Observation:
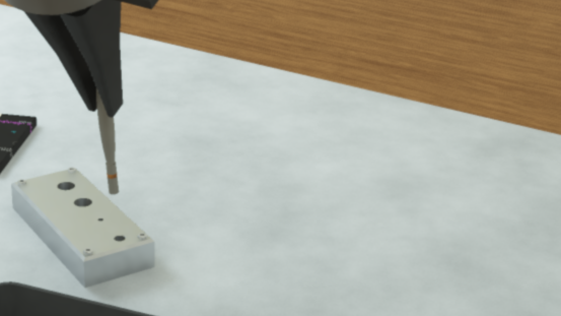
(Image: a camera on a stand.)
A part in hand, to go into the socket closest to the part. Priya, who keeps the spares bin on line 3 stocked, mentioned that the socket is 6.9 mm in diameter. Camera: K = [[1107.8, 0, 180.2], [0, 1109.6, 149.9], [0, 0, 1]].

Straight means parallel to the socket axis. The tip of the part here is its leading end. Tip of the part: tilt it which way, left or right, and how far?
4° to the left
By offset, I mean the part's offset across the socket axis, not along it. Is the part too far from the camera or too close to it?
Too far from the camera, by 4.1 mm.
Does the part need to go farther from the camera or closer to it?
Closer to the camera, by 4.1 mm.
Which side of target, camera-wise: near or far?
Far.
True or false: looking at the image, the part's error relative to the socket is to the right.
False
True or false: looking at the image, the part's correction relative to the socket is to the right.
True
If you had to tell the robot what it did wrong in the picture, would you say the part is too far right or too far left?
I'd say it's too far left.
